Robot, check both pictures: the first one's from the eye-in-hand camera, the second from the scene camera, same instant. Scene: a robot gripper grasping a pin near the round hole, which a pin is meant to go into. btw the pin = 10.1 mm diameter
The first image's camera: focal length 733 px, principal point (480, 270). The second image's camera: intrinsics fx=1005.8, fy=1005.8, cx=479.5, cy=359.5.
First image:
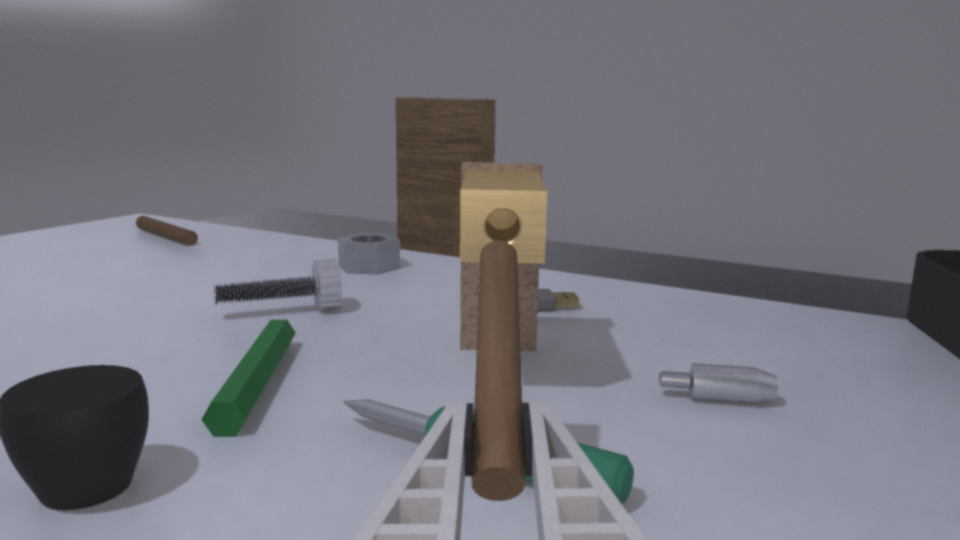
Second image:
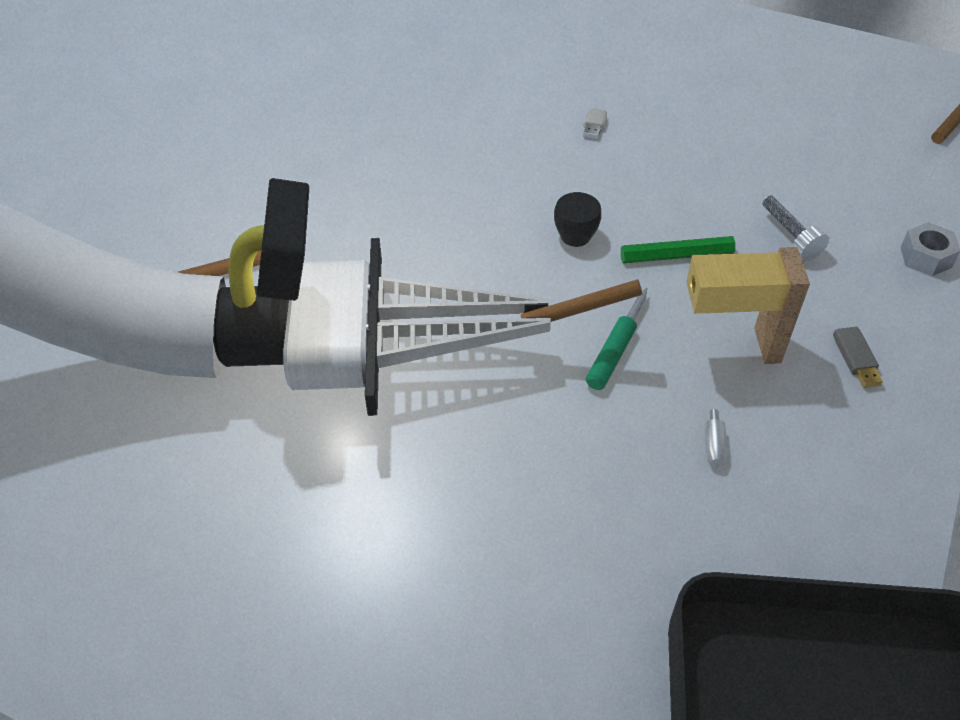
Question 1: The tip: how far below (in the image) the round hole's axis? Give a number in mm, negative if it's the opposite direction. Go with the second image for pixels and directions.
0
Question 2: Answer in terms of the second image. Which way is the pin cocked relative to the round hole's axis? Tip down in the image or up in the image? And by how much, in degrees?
14.7 degrees up
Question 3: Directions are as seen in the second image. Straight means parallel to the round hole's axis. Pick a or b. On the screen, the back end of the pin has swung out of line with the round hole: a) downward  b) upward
a
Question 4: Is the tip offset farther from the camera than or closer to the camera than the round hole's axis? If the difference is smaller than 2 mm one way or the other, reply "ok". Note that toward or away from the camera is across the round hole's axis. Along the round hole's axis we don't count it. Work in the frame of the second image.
farther
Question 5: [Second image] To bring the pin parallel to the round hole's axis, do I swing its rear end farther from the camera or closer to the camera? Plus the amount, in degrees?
16.2 degrees closer
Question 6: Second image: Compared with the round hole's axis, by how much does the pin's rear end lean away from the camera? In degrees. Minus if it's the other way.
16.2
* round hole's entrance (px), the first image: (502, 226)
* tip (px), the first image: (498, 256)
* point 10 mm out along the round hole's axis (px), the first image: (503, 233)
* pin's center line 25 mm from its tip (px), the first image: (498, 314)
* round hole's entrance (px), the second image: (693, 284)
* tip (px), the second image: (640, 287)
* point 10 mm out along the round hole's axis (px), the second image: (676, 285)
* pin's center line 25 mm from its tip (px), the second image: (600, 298)
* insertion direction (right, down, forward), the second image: [1.00, -0.04, 0.03]
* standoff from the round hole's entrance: 32 mm
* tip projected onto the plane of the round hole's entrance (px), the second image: (692, 285)
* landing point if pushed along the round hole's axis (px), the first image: (498, 233)
